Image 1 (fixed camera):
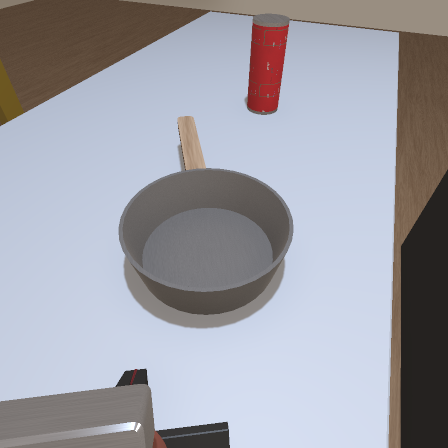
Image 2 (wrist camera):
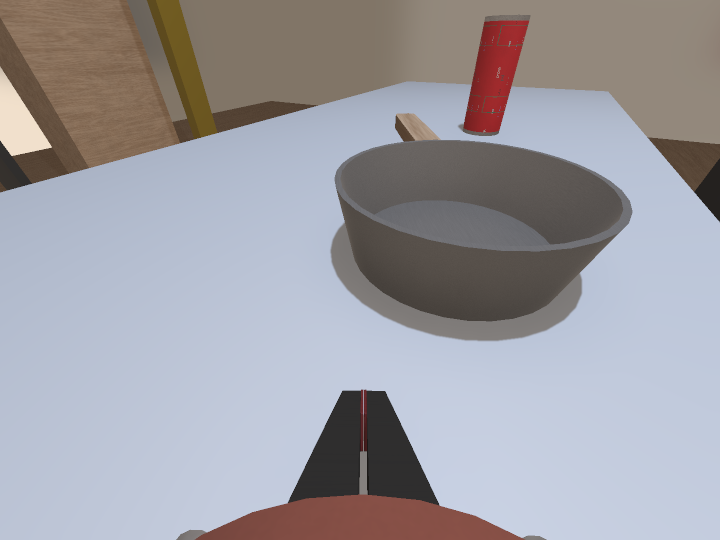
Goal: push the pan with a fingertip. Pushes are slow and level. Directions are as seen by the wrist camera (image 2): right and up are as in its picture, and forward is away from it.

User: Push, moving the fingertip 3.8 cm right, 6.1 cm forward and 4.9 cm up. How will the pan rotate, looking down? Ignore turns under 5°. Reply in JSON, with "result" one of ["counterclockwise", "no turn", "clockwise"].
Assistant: {"result": "no turn"}

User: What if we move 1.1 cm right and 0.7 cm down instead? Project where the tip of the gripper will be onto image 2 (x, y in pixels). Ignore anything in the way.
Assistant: (393, 424)
